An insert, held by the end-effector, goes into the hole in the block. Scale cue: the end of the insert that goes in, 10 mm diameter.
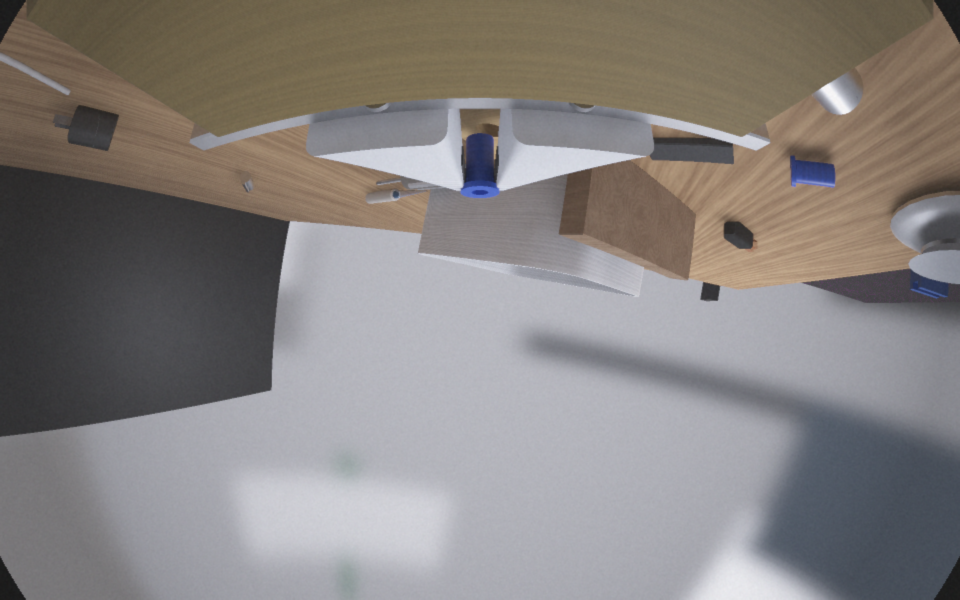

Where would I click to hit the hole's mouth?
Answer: [490, 130]
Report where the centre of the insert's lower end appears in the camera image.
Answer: [480, 139]
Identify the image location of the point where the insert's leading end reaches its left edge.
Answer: [466, 139]
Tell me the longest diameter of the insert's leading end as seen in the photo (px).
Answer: 28 px
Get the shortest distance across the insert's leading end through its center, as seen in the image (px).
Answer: 12 px
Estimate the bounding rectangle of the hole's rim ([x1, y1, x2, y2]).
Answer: [475, 123, 505, 136]
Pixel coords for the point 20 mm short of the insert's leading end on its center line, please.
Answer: [480, 190]
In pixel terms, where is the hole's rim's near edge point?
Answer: [492, 124]
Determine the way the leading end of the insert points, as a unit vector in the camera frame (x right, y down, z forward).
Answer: [0.00, -1.00, 0.00]
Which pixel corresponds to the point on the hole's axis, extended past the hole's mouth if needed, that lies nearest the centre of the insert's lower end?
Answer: [488, 139]
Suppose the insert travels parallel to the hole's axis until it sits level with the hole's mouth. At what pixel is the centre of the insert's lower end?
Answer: [481, 130]
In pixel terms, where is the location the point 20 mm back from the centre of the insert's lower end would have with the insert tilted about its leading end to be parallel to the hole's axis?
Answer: [469, 190]
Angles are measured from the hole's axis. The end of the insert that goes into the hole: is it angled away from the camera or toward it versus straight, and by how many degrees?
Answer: Away from the camera, 4°
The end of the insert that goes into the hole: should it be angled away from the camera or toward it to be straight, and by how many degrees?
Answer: Toward the camera, 4°
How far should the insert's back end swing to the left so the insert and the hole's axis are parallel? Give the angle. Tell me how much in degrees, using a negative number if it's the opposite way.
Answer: 10
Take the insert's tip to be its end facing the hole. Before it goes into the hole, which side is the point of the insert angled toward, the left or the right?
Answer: It's angled toward the left.
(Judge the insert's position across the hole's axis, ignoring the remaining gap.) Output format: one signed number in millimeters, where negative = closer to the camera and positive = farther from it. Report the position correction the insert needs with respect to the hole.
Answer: -1.6
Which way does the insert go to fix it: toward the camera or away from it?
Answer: Toward the camera, 1.6 mm.
